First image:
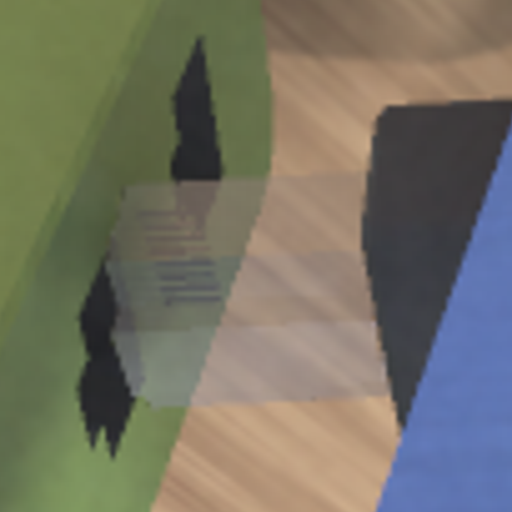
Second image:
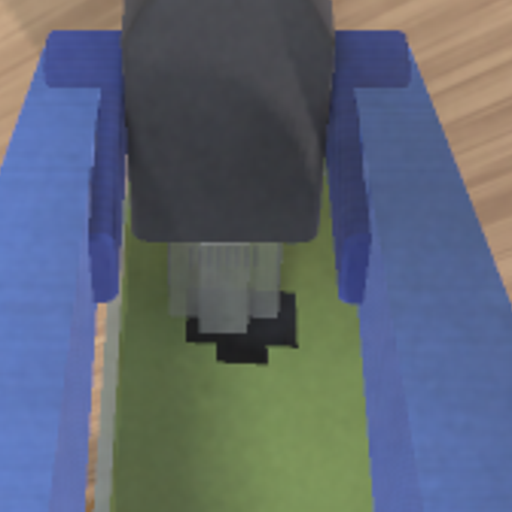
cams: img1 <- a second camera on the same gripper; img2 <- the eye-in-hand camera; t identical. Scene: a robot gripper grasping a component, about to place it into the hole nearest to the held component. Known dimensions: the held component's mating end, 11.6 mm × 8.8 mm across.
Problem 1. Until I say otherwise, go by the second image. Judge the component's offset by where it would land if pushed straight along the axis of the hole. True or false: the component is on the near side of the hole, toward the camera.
False
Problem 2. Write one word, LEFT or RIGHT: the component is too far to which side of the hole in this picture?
LEFT
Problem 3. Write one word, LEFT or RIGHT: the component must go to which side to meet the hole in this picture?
RIGHT
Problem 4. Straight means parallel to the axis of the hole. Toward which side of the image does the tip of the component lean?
Right
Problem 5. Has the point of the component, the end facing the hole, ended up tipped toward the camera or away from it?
Toward the camera
